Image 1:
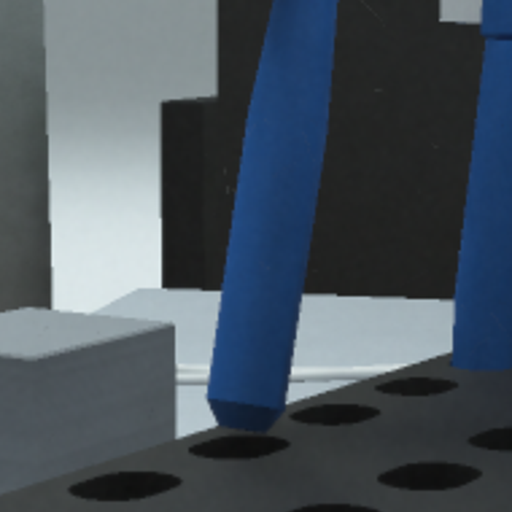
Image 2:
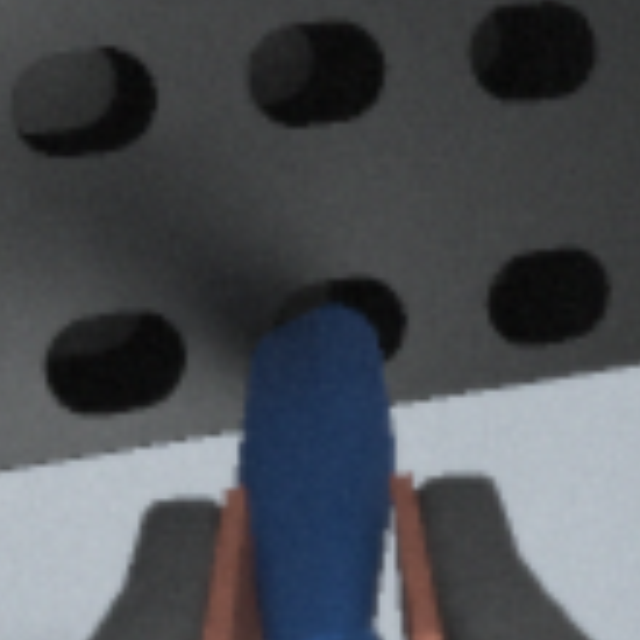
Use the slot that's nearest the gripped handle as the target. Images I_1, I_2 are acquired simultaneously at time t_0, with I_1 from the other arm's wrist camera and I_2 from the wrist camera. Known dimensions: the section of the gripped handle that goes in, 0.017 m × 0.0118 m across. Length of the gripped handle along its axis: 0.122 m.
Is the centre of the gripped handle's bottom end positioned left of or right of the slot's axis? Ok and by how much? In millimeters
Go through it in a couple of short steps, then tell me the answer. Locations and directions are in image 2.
Leading end at (314,352), slot at (340,328)
Gap along the axis ≈ 1.7 mm
Pushed straight in, it lands at (311,349)
Its miss has a component of 28.8 px left
Scale that way ≈ 7.38 px/mm
Offset = 28.8 / 7.38 = 3.9 mm
=> left, 3.9 mm

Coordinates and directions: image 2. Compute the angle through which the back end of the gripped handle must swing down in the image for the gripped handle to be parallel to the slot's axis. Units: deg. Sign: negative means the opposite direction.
-1

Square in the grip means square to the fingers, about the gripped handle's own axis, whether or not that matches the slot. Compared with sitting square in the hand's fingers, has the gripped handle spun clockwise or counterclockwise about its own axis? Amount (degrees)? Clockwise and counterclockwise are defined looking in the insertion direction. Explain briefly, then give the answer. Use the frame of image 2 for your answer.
Across its leading end, its midline runs from (279,369) to (349,335)
Square in the fingers, that would run from (275,356) to (353,349)
So it's rolled about 22° counterclockwise
=> counterclockwise, 22°

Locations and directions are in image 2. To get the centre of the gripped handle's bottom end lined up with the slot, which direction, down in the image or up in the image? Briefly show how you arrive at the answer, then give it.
Leading end at (314,352), slot at (340,328)
Gap along the axis ≈ 1.7 mm
Pushed straight in, it lands at (311,349)
Its miss has a component of 19.7 px down in the image
Scale that way ≈ 7.47 px/mm
Offset = 19.7 / 7.47 = 2.6 mm
=> up

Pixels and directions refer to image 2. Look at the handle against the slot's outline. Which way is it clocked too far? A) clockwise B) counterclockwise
B

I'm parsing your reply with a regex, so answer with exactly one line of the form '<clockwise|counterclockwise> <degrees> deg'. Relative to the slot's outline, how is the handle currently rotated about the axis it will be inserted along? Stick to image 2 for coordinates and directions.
counterclockwise 22 deg

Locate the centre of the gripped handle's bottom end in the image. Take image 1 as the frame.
(242,429)

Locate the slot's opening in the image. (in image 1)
(239,446)

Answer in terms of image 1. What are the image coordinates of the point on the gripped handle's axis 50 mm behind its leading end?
(289,111)

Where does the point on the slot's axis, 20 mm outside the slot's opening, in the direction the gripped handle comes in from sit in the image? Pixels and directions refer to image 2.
(387,362)

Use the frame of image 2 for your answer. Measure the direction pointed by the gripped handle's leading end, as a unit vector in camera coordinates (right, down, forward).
[0.01, -0.31, 0.95]

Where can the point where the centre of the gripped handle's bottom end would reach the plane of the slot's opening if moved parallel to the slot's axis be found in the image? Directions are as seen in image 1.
(242,440)

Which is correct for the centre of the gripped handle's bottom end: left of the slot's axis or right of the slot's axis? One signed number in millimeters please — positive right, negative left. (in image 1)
0.4
